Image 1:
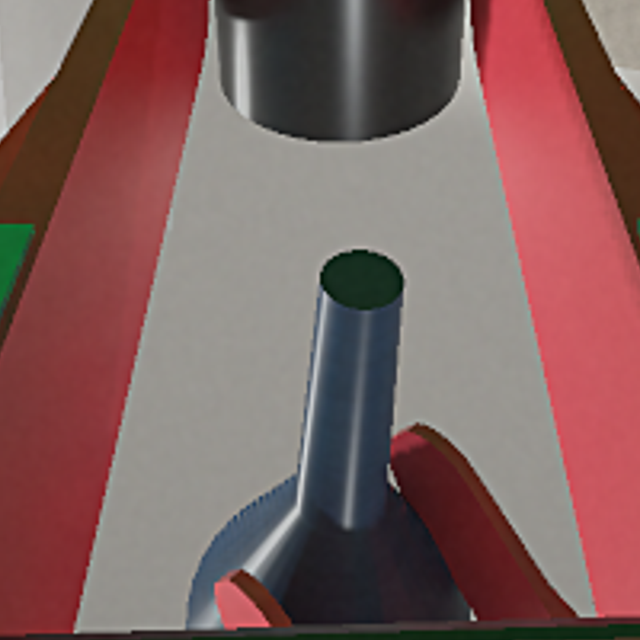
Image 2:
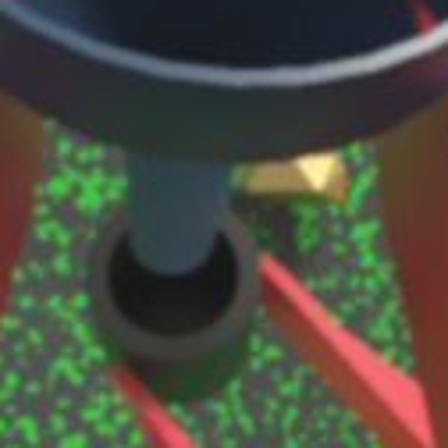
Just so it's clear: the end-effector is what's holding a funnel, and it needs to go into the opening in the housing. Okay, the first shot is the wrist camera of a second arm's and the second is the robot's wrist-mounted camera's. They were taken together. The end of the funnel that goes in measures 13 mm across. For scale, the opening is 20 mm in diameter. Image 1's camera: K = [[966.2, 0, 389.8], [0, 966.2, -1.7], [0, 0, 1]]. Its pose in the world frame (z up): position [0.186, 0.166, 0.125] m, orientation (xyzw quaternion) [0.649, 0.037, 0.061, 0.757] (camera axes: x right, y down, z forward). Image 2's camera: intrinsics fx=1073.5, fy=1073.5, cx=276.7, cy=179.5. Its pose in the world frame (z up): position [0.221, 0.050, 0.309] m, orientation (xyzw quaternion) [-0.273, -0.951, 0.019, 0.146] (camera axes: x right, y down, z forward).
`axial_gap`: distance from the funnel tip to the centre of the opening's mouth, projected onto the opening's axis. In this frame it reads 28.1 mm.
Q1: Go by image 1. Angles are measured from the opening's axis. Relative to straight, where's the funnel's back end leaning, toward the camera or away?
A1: It's leaning toward the camera.

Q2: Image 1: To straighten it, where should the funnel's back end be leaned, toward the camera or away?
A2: It should be leaned away from the camera.

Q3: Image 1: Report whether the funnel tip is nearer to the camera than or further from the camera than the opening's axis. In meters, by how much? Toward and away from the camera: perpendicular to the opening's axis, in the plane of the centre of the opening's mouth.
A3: Nearer, 0.0039 m

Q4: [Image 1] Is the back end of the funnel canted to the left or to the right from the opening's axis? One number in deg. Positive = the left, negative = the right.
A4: 4
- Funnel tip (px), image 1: (362, 278)
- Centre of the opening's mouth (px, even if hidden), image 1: (340, 69)
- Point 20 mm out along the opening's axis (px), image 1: (340, 206)
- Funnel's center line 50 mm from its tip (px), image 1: (336, 539)
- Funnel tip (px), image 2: (171, 235)
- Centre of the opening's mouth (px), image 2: (173, 272)
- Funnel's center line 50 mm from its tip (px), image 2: (200, 11)
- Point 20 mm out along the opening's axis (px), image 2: (170, 223)
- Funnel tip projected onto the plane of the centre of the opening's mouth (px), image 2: (175, 303)
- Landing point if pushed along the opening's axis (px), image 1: (365, 88)
